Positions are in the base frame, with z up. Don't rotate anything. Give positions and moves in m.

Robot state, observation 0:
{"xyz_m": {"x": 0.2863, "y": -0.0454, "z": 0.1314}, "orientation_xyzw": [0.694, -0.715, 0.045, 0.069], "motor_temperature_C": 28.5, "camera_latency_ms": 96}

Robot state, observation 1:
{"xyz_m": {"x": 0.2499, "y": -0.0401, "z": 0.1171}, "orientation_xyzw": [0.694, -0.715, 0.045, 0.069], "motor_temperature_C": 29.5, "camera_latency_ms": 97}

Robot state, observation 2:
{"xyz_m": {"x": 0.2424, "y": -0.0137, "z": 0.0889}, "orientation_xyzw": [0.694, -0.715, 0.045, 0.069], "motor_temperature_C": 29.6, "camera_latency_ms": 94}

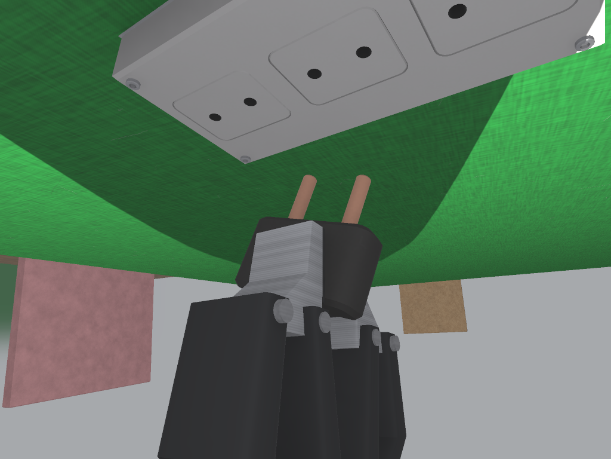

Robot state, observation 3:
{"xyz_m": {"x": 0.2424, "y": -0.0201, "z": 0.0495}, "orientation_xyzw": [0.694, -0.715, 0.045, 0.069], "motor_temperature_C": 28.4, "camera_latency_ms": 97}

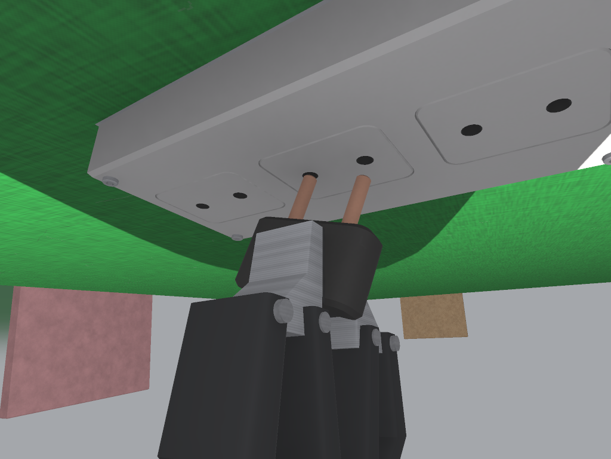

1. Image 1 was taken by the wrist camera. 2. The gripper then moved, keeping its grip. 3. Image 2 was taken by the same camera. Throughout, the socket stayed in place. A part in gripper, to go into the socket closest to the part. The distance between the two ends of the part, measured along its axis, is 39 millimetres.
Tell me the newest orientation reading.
[0.694, -0.715, 0.045, 0.069]
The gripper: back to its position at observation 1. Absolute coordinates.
{"x": 0.2499, "y": -0.0401, "z": 0.1171}
